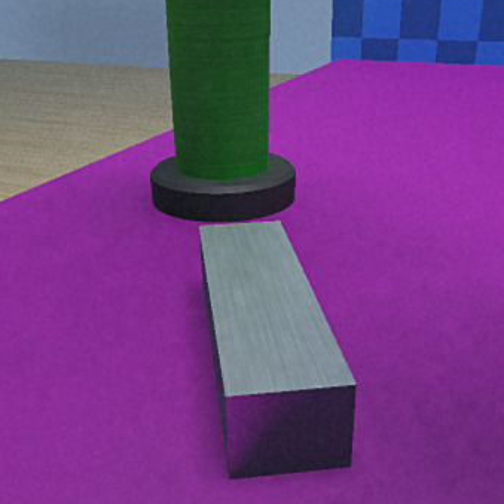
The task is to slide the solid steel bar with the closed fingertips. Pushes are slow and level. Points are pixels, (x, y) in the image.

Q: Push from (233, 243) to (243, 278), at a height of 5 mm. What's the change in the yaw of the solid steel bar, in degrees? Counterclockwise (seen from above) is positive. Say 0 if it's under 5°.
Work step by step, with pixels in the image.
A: In the image, it goes mostly down.
The center of mass is at (260, 322). Projected to the push's height, it's at (260, 345).
The push's line passes through the center of mass.
Pushing down, through the center of mass, slides it with almost no turn.
Answer: 0
